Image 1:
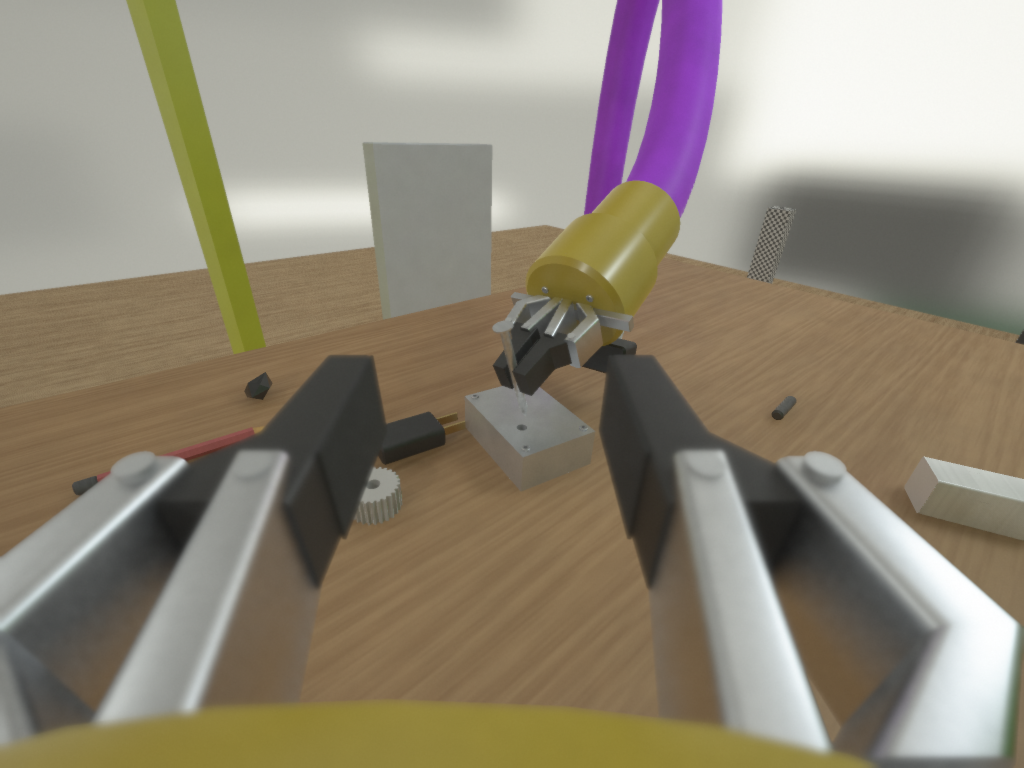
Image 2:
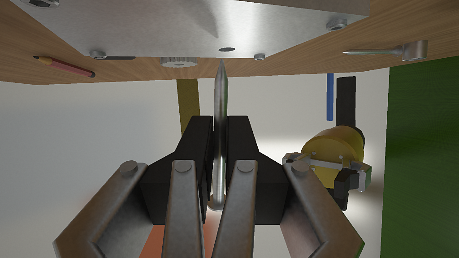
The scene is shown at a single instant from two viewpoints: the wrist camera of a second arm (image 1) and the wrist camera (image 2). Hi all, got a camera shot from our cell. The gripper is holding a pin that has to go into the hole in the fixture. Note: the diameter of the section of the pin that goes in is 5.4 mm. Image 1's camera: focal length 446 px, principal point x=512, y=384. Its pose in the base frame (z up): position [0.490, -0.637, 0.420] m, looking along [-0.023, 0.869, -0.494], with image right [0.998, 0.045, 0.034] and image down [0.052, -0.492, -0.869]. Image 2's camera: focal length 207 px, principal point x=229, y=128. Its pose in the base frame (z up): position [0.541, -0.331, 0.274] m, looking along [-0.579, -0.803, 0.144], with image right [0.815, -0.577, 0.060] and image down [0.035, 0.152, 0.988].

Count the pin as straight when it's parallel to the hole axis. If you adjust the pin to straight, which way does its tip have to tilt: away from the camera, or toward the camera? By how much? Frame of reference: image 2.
Away from the camera, 15 degrees
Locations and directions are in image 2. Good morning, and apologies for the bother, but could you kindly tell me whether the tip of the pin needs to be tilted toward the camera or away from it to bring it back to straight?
Away
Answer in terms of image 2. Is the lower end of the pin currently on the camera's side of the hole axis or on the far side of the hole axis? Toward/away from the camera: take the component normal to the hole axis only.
Camera's side
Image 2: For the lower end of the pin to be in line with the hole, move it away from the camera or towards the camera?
Away
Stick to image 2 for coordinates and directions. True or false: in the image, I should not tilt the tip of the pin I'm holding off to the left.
False
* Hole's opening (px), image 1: x=521, y=427
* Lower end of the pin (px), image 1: x=525, y=416
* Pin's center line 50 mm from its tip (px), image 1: x=509, y=353
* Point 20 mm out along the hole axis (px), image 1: x=523, y=401
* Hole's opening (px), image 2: x=226, y=49
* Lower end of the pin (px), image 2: x=222, y=59
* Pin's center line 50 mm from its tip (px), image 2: x=219, y=171
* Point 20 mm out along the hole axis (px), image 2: x=229, y=100
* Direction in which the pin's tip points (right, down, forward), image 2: [0.04, -0.92, -0.40]
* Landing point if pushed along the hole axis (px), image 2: x=221, y=45
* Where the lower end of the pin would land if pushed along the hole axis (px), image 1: x=525, y=421
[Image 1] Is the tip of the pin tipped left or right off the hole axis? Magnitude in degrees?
Right, 13°
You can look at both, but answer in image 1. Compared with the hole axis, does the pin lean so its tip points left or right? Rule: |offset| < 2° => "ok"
Right
